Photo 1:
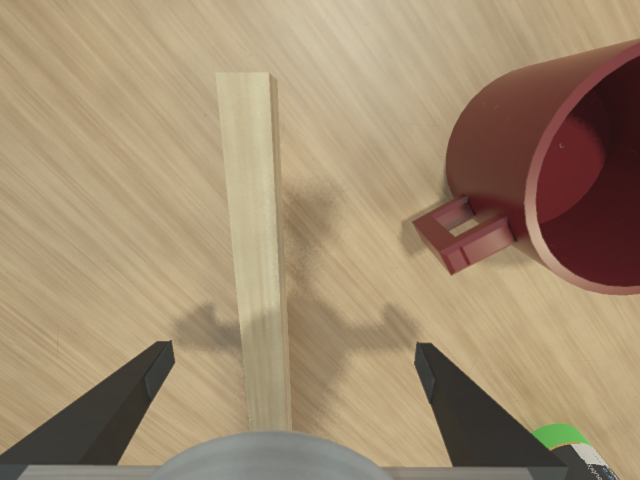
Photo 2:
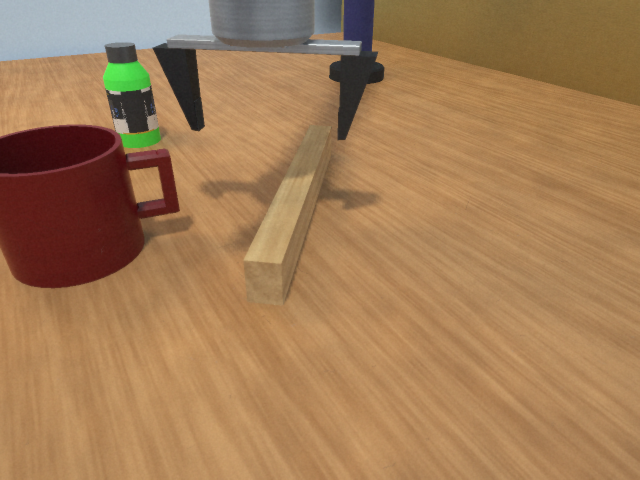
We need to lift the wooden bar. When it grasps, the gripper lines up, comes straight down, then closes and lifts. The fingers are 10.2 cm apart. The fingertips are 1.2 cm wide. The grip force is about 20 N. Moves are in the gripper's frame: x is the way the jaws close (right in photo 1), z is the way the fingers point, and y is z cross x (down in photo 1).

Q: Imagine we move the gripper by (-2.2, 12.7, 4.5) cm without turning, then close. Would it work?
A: Yes
